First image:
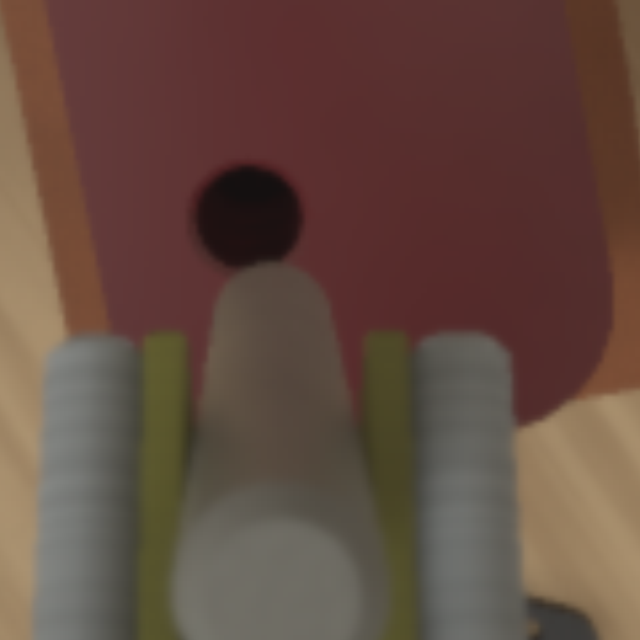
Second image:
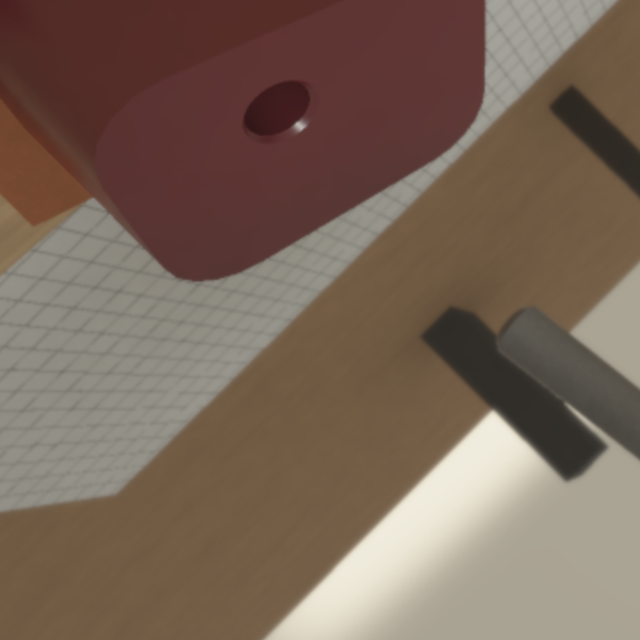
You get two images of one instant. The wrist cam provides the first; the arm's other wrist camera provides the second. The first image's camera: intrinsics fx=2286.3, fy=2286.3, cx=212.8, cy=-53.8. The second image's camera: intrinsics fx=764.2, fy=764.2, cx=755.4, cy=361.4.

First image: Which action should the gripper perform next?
Swing the gripped dowel's rear end 8 degrees toward the bottom of the picture, pivoting on its tip. Move the gripped dowel 0.0021 m left and 0.0030 m toward the bottom of the picture. Then slide it straight in.
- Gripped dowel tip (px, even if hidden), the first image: [272, 319]
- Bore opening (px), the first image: [249, 220]
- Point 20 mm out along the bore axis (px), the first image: [246, 276]
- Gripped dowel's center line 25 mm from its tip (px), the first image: [274, 376]
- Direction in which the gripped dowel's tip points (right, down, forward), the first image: [0.02, 0.03, 1.00]
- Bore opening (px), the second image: [282, 112]
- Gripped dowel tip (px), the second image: [510, 323]
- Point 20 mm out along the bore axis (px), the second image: [381, 211]
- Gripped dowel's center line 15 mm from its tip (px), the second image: [593, 388]
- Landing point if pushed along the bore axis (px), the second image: [301, 116]
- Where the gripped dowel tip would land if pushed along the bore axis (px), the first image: [272, 188]
